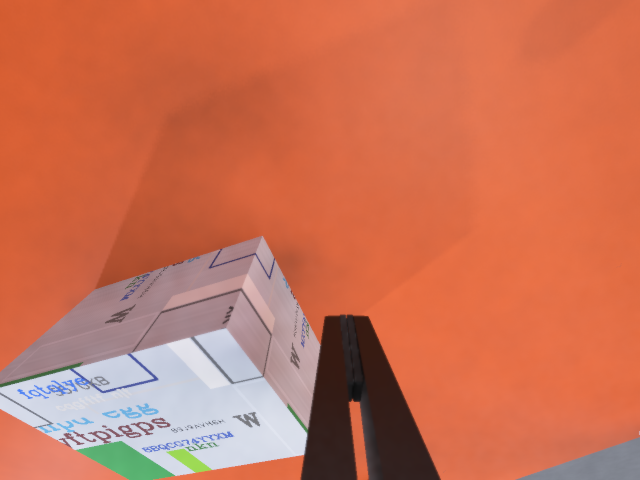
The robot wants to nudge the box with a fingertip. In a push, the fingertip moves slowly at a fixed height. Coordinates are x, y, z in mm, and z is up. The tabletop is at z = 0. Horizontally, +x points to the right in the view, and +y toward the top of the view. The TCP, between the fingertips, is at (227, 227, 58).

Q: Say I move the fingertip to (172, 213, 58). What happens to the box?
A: It slides, and turns counterclockwise by about 10° (seen from above).

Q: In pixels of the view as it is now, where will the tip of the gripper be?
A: (206, 348)

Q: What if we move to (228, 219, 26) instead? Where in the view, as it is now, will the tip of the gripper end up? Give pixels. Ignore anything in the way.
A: (340, 283)

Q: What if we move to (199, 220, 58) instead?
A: (272, 336)
